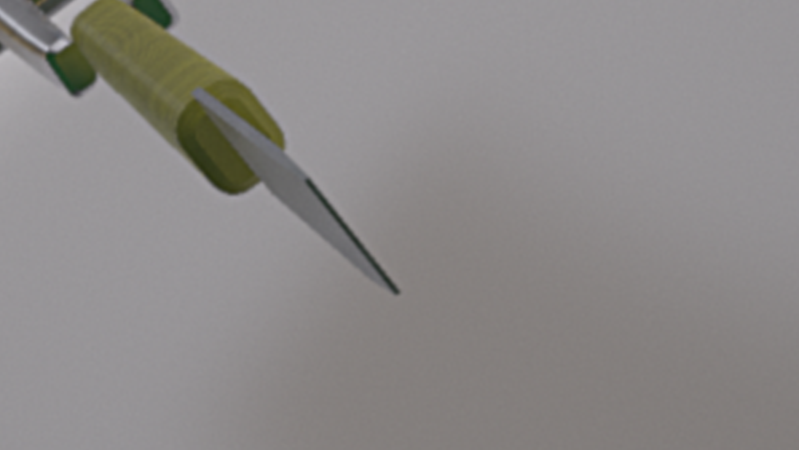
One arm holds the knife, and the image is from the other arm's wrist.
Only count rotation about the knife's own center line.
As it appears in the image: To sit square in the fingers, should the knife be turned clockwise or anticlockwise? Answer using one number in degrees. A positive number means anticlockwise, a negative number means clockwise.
-4
